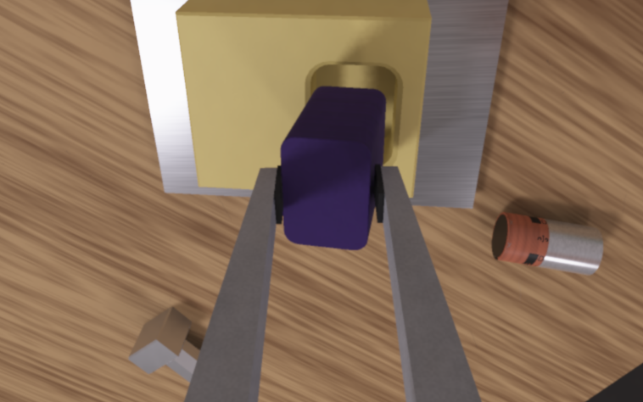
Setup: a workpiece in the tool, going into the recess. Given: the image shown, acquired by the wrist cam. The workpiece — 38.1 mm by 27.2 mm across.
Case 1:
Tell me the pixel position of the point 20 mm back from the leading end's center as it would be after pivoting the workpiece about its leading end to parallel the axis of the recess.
(345, 162)

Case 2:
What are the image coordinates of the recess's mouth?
(352, 120)

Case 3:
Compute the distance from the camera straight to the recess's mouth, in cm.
22.7 cm

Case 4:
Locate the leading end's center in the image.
(348, 135)

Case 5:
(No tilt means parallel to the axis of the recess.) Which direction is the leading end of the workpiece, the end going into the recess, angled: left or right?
right

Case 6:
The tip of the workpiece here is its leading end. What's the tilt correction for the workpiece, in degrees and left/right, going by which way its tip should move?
6° left

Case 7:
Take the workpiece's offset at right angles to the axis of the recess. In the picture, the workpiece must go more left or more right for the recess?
More right

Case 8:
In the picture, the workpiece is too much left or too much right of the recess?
Too much left

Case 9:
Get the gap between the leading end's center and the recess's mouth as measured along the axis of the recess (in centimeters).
1.40

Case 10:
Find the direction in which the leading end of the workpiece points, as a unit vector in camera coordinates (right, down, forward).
[0.20, -0.46, 0.87]

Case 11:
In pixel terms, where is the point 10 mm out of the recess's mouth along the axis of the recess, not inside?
(351, 132)

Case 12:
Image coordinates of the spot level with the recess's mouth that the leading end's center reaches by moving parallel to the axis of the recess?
(350, 119)

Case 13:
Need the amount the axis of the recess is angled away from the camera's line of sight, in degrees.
26

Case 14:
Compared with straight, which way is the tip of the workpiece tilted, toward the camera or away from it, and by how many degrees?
Away from the camera, 3°

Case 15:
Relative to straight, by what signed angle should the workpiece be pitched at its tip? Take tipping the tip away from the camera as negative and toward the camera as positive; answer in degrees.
+3°

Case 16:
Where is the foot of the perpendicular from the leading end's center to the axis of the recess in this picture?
(350, 136)
